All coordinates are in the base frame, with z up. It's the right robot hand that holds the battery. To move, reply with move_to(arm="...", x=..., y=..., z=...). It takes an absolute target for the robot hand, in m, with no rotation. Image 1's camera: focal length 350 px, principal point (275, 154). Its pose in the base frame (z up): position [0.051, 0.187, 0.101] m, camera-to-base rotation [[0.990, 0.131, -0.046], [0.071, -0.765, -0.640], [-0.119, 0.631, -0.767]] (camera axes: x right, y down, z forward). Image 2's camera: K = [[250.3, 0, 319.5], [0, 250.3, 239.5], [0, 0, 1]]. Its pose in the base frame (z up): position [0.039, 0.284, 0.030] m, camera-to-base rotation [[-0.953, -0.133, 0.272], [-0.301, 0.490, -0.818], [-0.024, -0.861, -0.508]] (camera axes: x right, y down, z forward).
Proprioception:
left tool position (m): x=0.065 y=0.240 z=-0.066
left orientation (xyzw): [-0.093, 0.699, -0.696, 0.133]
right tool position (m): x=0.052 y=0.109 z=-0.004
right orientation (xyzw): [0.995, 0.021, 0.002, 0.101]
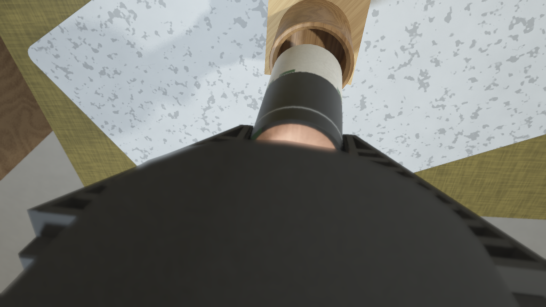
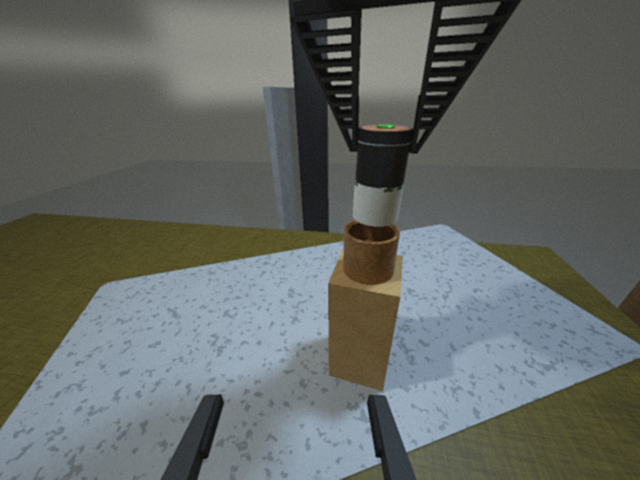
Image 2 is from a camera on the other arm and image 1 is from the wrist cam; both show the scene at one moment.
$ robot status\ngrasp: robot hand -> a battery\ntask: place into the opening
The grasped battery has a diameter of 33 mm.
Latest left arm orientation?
[-0.093, 0.699, -0.696, 0.133]
